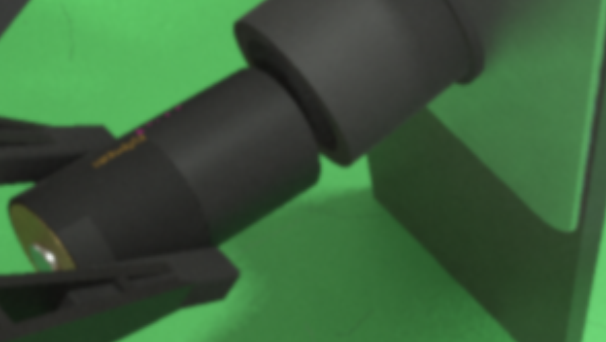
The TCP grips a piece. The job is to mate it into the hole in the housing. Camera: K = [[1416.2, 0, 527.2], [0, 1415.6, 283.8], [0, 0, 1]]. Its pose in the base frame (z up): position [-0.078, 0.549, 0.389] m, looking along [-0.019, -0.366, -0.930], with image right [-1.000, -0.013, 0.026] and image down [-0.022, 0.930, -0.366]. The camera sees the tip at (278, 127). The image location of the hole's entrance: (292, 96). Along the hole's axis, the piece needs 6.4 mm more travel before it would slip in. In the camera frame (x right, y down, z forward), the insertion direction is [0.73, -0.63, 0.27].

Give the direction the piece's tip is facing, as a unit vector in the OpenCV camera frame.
[0.70, -0.52, 0.49]
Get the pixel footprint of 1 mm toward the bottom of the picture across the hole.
5.3
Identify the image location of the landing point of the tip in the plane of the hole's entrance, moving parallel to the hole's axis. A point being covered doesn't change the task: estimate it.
(304, 107)
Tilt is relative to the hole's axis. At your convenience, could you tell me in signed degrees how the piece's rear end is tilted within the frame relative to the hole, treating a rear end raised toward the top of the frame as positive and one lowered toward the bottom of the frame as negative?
+6°
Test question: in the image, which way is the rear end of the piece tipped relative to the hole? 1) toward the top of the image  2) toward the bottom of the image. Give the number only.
1
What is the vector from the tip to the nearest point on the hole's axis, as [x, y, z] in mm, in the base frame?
[2.5, -2.6, -0.4]
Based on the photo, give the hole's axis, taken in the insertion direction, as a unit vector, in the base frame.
[-0.72, -0.70, 0.00]
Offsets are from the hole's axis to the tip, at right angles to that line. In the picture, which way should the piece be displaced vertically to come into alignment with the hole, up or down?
Up
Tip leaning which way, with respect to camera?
Away from the camera.
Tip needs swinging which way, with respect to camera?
Toward the camera.
